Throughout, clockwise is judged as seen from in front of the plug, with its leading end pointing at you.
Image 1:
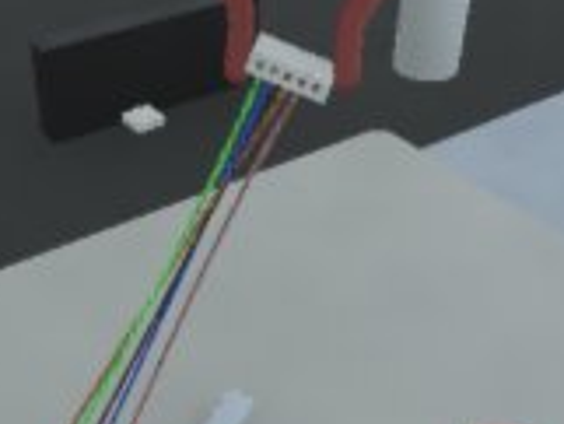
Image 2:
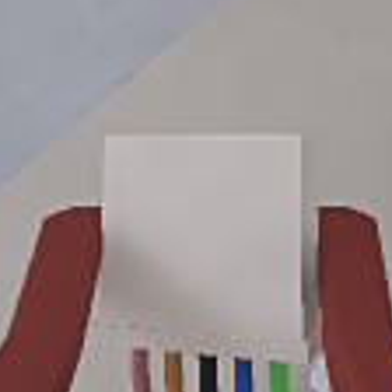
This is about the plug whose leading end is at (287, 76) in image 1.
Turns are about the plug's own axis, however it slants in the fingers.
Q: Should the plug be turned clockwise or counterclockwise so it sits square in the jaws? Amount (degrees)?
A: counterclockwise, 19 degrees
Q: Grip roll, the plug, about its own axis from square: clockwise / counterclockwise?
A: clockwise
